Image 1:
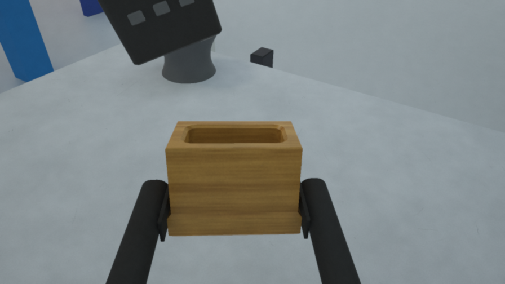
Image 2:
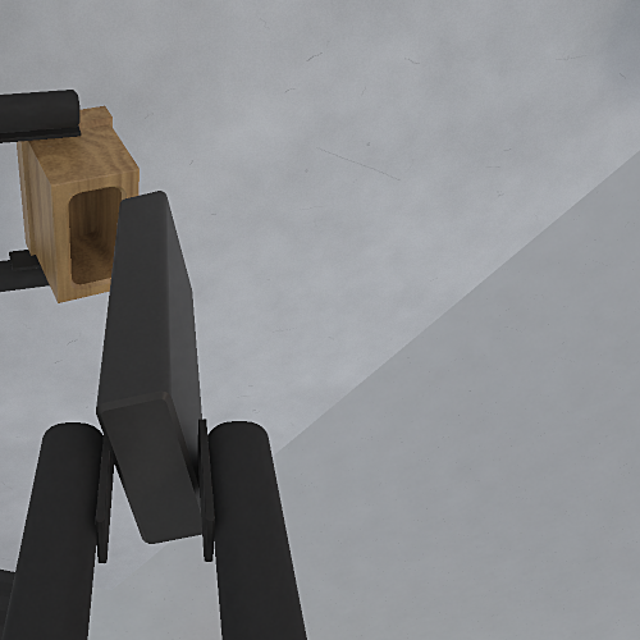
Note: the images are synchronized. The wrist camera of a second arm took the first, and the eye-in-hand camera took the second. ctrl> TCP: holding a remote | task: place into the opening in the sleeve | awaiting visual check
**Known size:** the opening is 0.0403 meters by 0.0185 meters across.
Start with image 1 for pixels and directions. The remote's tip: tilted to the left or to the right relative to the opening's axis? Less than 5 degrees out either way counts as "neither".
right
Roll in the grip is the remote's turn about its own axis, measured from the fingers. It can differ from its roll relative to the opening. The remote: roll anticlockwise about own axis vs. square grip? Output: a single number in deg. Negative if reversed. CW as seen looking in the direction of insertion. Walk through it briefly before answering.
Across its tip, its midline runs from (135, 58) to (217, 26)
Square in the fingers, that would run from (136, 53) to (218, 31)
So it's rolled about 14° anticlockwise
So: 14
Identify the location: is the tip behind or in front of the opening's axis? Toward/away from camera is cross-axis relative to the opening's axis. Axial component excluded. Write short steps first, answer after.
Image 1: tip at (176, 42), opening at (234, 133)
Image 2: tip at (157, 248), opening at (97, 240)
Let g be the gap along the axis, d the offset away from image 1's camera, and s the offset to the right in image 1
s ≈ -21.7 mm
In image 1 it looks 35.5 mm out along the axis: 0.93 g + 0.37 d + 0.03 s = 35.5
In image 2 it looks 14.5 mm across the axis (right is positive): 0.96 d - 0.28 s = 14.5
Solving: g = 35.4 mm, d = 8.8 mm
So: behind
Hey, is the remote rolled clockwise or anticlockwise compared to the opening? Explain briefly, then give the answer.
Across its tip, its midline runs from (135, 58) to (217, 26)
Matched to the opening, that would run from (136, 53) to (218, 31)
So it's rolled about 14° anticlockwise
So: anticlockwise
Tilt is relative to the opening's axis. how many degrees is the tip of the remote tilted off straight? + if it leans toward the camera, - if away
-21°
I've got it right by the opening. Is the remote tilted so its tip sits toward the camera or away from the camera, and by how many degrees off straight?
Tip away from the camera, 21°
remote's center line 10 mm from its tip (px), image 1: (166, 19)
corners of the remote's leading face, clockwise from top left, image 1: (134, 51), (213, 20), (221, 33), (137, 66)
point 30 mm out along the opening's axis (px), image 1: (234, 60)
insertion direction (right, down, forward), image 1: [-0.02, 0.92, 0.39]
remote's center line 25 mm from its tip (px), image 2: (156, 287)
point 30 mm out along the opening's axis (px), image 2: (127, 296)
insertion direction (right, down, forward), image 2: [-0.39, -0.67, 0.63]
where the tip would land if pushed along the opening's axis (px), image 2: (116, 182)
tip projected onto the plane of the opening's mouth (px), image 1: (182, 127)
